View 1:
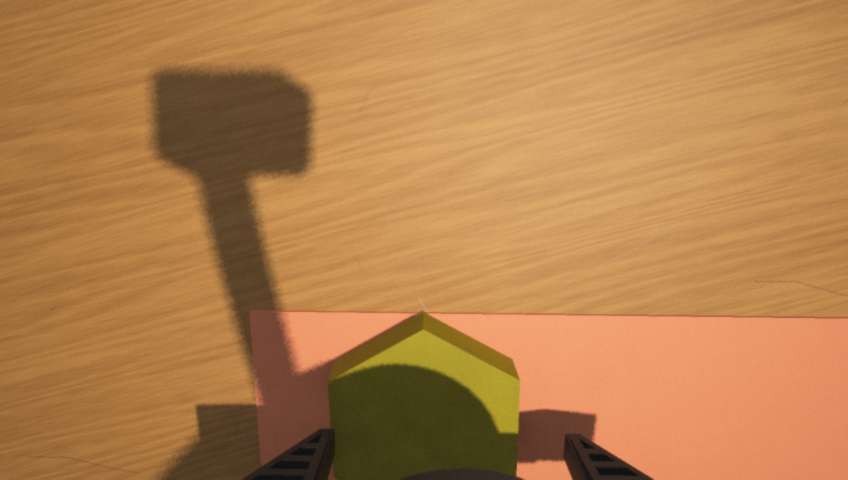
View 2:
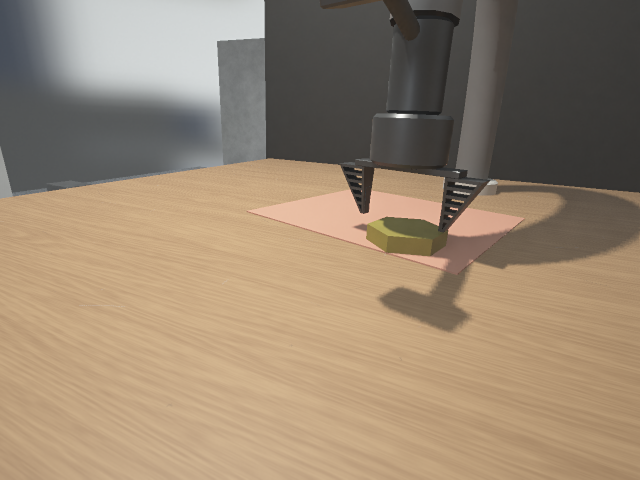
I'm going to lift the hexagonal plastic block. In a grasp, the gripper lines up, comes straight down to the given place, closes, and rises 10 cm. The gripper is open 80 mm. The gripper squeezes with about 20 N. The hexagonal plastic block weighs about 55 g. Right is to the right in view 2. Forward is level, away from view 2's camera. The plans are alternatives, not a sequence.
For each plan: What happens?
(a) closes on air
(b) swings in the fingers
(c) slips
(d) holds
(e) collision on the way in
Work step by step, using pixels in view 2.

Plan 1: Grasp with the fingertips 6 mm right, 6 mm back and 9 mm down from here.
Open fingertips: (372, 223) and (447, 242)
Their height above the table: 10 mm
Way in: clear.
The fingers overlap it by 6 mm from their tips.
Width at the pads: 66 mm
Once gripped, the pads press on it head-on.
Weight: about 55 g
Center of mass: (406, 234), 1 mm horizontally from the middle of where it's gripped
The pads can hold that.
Answer: d

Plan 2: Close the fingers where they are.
Open fingertips: (366, 213) and (439, 230)
Their height above the table: 19 mm
Way in: clear.
Between the pads: nothing. They close 3 mm short of it.
Answer: a

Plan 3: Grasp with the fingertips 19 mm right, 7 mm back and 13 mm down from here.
Open fingertips: (384, 227) and (461, 246)
Their height above the table: 6 mm
Way in: a finger hits the hexagonal plastic block at (382, 219).
Answer: e

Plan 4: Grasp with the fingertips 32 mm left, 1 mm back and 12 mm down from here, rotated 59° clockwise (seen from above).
Open fingertips: (364, 245) and (368, 221)
Their height above the table: 7 mm
Way in: clear.
The fingers overlap it by 9 mm from their tips.
They meet a corner or a slope.
That's too steep for friction to hold.
Answer: c

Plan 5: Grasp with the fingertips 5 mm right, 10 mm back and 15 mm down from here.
Open fingertips: (371, 230) and (446, 250)
Their height above the table: 4 mm
Way in: clear.
The fingers overlap it by 12 mm from their tips.
Width at the pads: 66 mm
Once gripped, the pads press on it head-on.
Weight: about 55 g
Center of mass: (406, 234), 2 mm horizontally from the middle of where it's gripped
The pads can hold that.
Answer: d

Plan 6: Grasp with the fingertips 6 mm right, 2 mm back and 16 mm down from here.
Open fingertips: (371, 228) and (444, 247)
Their height above the table: 3 mm
Way in: clear.
The fingers overlap it by 13 mm from their tips.
Width at the pads: 66 mm
Once gripped, the pads press on it head-on.
Weight: about 55 g
Center of mass: (406, 234), 5 mm horizontally from the middle of where it's gripped
The pads can hold that.
Answer: d

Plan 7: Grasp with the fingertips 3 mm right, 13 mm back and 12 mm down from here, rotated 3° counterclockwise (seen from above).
Open fingertips: (369, 228) and (447, 247)
Their height above the table: 7 mm
Way in: clear.
The fingers overlap it by 9 mm from their tips.
Width at the pads: 66 mm
Once gripped, the pads press on it head-on.
Weight: about 55 g
Center of mass: (406, 234), 5 mm horizontally from the middle of where it's gripped
The pads can hold that.
Answer: d

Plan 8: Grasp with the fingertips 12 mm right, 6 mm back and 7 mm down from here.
Open fingertips: (378, 221) and (454, 239)
Their height above the table: 13 mm
Way in: clear.
The fingers overlap it by 3 mm from their tips.
Width at the pads: 66 mm
Once gripped, the pads press on it head-on.
Weight: about 55 g
Center of mass: (406, 234), 6 mm horizontally from the middle of where it's gripped
The pads can hold that.
Answer: d
